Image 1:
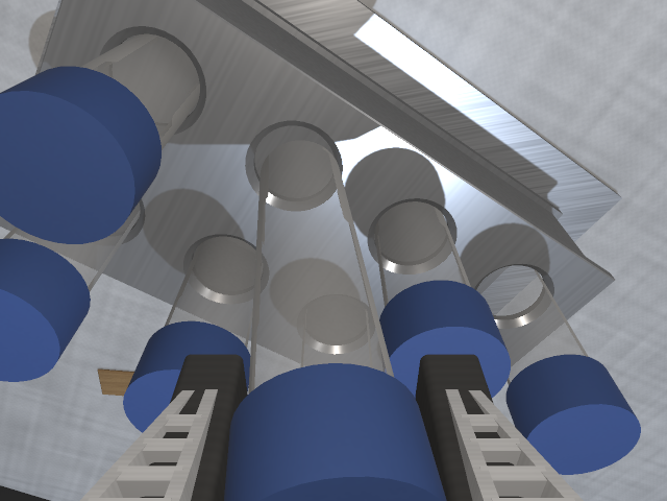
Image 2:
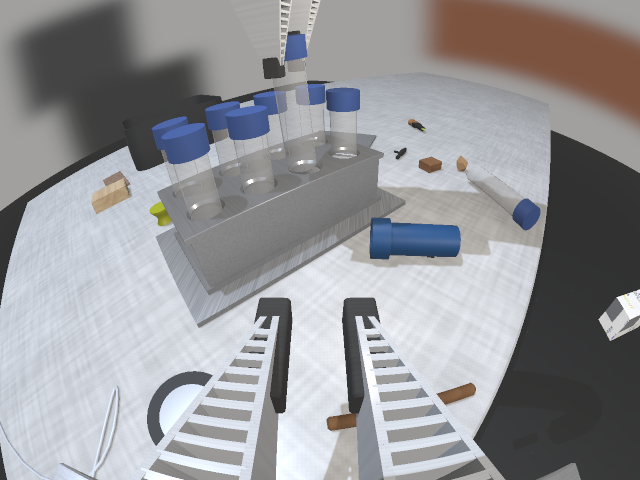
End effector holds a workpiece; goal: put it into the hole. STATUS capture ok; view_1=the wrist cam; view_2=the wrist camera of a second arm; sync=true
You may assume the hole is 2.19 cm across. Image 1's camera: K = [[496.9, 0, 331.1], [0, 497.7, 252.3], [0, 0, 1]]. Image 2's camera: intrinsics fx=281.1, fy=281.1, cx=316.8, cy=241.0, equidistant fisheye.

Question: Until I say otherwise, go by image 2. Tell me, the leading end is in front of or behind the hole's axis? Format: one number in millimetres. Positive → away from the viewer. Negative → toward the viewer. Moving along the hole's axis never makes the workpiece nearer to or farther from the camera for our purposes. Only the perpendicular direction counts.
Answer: -0.9
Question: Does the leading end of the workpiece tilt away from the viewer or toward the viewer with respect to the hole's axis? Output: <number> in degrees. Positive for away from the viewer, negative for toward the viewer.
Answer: 5
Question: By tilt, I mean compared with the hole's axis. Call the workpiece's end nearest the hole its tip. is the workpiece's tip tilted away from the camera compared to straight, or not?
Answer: yes
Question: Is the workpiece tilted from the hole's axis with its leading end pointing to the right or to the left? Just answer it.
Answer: right
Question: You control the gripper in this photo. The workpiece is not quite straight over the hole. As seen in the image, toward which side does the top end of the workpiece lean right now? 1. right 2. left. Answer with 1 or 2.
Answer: 2
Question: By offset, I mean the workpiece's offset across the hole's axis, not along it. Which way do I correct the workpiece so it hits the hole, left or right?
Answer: right
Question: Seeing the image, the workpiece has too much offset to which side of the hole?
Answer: The left
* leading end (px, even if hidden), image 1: (300, 177)
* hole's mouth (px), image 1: (294, 168)
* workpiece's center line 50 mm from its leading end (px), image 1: (312, 294)
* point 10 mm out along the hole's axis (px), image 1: (291, 184)
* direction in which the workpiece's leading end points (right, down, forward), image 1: [-0.10, -0.55, 0.83]
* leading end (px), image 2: (302, 165)
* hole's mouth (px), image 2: (305, 166)
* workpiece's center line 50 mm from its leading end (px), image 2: (292, 101)
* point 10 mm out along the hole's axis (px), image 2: (304, 154)
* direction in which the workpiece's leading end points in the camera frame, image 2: [0.09, 0.71, 0.70]
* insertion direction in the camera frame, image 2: [0.06, 0.77, 0.64]
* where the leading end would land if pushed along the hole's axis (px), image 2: (302, 167)
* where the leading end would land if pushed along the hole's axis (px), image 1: (300, 174)
